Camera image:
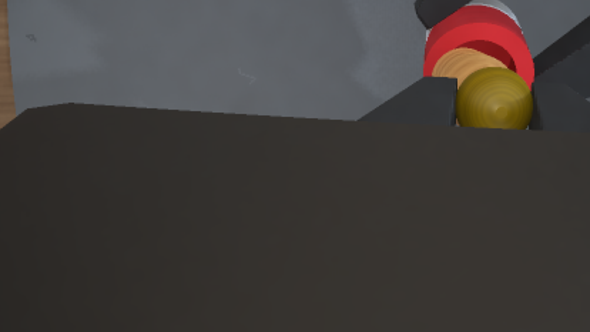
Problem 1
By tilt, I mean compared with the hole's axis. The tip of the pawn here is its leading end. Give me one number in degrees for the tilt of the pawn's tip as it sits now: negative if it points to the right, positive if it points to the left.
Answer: +8°

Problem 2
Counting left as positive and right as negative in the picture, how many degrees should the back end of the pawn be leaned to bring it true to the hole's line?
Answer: 8°

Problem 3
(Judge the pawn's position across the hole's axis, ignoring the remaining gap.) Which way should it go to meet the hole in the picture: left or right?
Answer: Right

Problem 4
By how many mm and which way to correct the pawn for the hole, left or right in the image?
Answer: 3.6 mm right

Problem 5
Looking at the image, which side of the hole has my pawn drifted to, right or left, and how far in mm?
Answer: Left, 3.6 mm

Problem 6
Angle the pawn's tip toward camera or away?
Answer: toward

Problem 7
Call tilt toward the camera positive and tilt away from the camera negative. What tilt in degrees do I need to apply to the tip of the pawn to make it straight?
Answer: +16°
